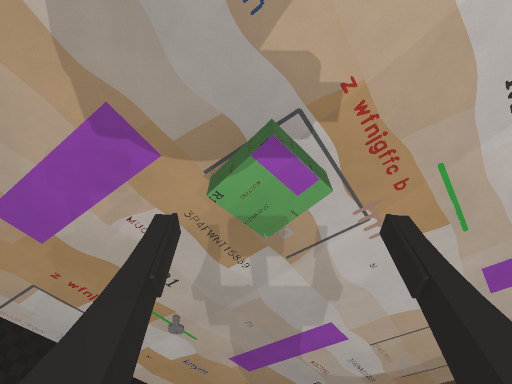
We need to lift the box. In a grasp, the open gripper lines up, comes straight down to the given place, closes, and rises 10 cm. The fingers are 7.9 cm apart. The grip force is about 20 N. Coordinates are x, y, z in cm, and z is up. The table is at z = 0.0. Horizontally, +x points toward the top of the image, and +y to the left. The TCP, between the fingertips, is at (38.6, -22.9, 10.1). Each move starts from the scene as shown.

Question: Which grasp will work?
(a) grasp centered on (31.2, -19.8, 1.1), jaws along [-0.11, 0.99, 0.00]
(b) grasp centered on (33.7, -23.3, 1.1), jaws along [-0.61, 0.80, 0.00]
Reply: (b)

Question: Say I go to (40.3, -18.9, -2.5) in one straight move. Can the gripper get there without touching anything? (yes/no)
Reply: no

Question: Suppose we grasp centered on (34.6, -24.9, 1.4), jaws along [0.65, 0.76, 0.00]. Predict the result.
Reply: A finger hits the box on the way in.

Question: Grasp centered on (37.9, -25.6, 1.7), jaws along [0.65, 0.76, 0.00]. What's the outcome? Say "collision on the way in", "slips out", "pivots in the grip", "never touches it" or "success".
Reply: never touches it

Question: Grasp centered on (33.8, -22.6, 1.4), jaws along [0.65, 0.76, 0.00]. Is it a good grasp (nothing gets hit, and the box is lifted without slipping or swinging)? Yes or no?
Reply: Yes

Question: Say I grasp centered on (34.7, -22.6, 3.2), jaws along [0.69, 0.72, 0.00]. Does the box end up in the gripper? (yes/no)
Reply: no

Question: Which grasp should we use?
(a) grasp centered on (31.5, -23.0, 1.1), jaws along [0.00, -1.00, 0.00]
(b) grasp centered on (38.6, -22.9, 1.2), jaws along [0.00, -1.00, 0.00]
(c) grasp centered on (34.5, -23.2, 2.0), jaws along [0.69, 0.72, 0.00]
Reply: (c)

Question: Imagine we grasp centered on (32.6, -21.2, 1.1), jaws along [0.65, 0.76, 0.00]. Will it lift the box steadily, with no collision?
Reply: Yes.

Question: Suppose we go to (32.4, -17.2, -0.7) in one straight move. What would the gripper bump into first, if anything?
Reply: The box

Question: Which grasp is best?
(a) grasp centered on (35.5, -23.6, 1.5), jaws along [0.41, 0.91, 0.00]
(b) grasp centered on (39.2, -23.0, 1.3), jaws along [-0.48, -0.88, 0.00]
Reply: (a)
